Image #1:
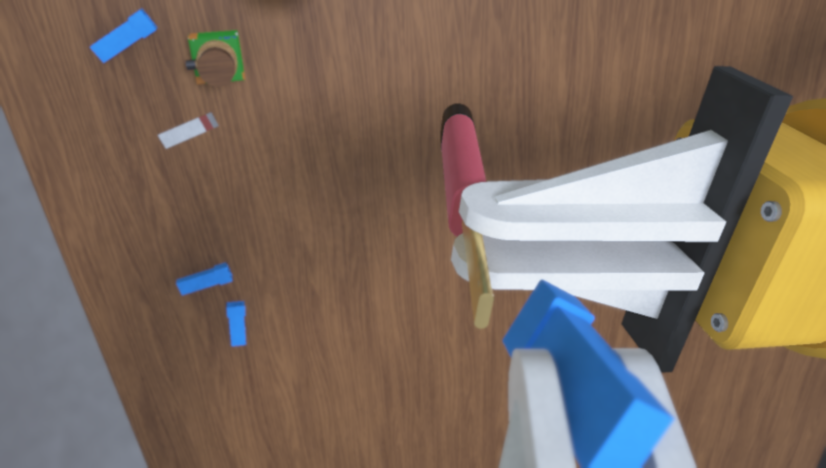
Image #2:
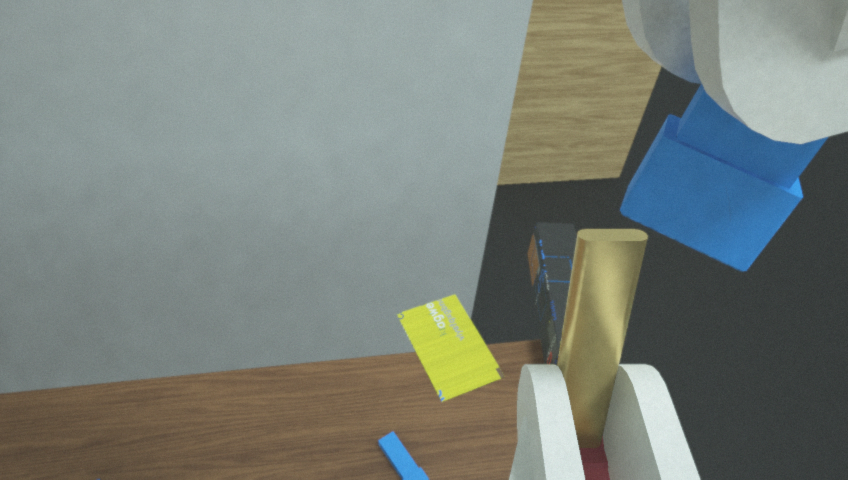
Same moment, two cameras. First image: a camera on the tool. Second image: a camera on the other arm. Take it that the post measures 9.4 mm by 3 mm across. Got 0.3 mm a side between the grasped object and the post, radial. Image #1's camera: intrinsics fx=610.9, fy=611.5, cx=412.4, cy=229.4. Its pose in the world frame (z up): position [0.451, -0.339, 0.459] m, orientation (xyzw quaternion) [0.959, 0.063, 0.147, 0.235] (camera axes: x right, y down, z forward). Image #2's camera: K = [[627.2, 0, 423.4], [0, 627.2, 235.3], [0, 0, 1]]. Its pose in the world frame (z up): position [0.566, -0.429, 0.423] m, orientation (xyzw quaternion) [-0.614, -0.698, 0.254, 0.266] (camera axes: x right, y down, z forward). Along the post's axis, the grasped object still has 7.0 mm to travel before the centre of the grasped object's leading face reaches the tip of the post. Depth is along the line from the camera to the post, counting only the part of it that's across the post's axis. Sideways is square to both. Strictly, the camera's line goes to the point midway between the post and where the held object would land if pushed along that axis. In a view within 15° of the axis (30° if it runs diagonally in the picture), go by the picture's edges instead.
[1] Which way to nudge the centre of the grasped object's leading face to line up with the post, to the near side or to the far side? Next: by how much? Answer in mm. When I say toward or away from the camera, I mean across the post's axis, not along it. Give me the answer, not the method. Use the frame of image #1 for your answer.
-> Far side, 1.2 mm
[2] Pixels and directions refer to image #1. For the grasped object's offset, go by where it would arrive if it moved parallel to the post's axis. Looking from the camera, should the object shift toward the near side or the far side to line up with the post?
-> Far side
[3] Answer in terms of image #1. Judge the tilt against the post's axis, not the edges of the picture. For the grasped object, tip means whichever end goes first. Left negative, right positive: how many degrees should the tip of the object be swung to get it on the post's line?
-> 9°
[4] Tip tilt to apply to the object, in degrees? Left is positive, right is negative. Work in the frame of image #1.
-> -9°
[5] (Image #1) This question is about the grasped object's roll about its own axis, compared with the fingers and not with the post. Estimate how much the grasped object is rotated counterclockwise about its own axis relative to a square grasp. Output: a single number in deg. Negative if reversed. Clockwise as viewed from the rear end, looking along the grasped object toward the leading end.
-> -30
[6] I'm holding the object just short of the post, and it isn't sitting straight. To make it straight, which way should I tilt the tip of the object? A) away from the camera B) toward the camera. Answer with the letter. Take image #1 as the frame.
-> B
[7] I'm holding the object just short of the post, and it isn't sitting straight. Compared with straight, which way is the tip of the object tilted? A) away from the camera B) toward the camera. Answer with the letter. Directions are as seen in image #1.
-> A
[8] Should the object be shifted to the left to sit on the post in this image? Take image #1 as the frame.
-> Yes
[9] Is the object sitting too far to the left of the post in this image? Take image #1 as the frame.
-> No
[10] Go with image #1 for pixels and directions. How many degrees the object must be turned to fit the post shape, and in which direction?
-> 24° counterclockwise
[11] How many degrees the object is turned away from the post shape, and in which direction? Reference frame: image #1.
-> 24° clockwise
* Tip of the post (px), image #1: (483, 311)
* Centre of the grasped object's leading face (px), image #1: (538, 318)
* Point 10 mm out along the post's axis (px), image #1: (488, 343)
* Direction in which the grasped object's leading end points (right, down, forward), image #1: [-0.08, -0.25, 0.96]
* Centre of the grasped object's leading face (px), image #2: (682, 227)
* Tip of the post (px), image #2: (612, 234)
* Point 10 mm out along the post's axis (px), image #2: (625, 168)
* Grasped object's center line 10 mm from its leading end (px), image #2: (730, 154)
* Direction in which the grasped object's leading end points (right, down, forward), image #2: [-0.28, 0.78, 0.56]
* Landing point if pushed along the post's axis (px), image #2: (670, 275)
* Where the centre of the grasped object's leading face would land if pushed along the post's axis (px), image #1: (532, 297)
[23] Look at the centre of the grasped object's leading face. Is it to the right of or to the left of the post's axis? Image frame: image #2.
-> Right
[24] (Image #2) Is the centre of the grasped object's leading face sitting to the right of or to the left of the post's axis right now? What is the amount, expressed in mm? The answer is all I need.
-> Right, 7.9 mm
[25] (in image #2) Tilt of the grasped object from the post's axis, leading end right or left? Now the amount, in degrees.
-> Left, 17 degrees
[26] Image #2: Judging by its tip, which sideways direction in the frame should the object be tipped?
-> Right
